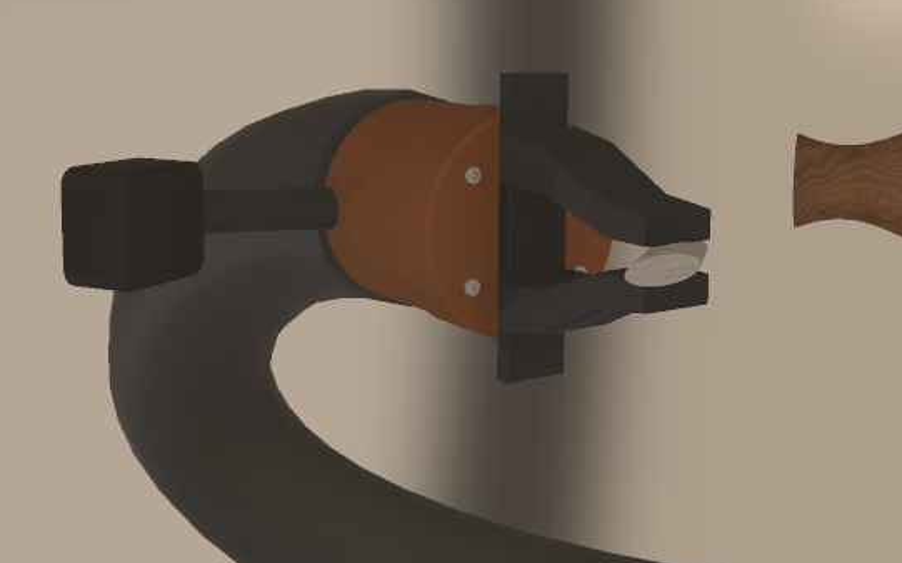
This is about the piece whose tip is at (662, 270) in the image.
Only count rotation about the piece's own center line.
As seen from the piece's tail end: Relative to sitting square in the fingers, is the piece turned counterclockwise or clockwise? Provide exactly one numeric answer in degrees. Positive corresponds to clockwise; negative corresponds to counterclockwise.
+12
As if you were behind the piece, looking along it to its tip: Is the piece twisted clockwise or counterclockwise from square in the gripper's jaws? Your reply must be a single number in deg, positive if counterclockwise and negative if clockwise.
-12
